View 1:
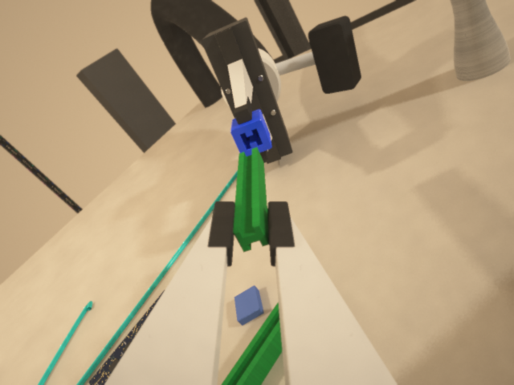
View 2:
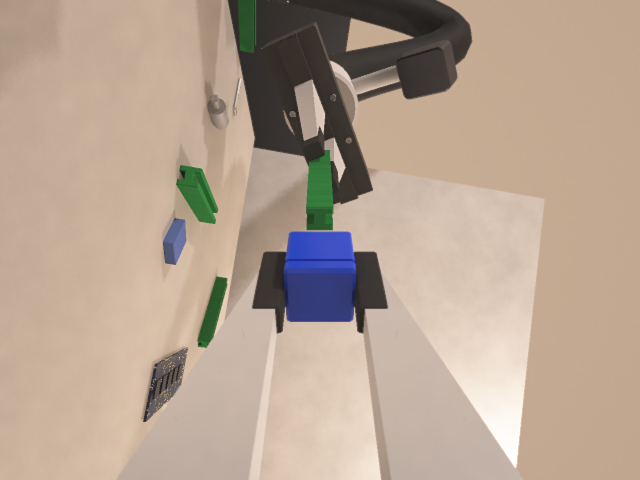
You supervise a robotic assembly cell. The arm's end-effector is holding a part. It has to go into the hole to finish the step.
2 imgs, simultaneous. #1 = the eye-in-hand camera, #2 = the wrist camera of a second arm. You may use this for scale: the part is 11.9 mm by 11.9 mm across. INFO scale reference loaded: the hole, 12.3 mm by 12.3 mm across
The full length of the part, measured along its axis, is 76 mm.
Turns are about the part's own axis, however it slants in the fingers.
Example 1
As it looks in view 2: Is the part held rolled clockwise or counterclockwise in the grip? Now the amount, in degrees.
clockwise, 22°
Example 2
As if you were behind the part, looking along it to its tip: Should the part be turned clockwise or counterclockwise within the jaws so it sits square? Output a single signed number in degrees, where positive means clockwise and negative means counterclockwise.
22
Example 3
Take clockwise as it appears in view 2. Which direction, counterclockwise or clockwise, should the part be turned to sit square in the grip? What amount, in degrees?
counterclockwise, 22°
